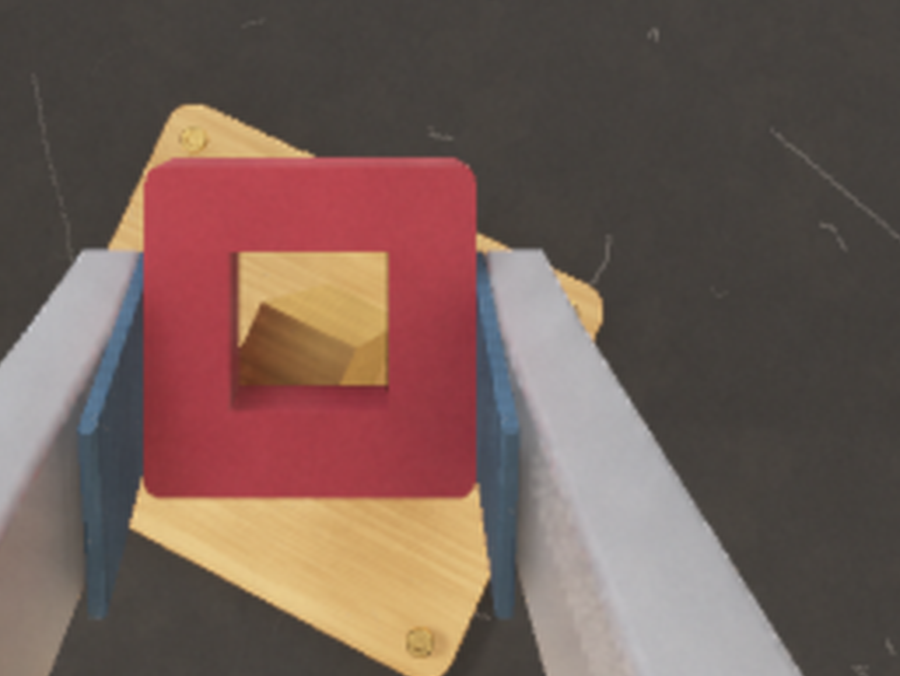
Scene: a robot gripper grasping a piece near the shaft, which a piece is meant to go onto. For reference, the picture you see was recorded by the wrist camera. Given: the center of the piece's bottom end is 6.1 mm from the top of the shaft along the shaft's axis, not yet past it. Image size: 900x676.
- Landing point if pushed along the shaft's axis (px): (322, 307)
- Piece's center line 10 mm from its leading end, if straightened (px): (297, 316)
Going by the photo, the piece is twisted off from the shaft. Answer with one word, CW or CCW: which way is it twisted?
CCW
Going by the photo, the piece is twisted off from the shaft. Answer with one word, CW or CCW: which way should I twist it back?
CW
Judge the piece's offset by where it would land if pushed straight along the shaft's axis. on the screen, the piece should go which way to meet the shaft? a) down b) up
a
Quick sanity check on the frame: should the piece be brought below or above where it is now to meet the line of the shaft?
Below
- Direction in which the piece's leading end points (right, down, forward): [0.00, 0.02, 1.00]
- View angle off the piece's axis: 10°
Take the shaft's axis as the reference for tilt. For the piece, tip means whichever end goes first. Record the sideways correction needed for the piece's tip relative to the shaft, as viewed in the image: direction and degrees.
Right, 8°
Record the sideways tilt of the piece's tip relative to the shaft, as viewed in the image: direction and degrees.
Left, 8°
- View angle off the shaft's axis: 13°
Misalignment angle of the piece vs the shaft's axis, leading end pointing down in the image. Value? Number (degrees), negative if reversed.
-6
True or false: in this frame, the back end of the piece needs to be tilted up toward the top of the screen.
True
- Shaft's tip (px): (286, 374)
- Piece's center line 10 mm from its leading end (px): (310, 326)
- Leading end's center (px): (313, 310)
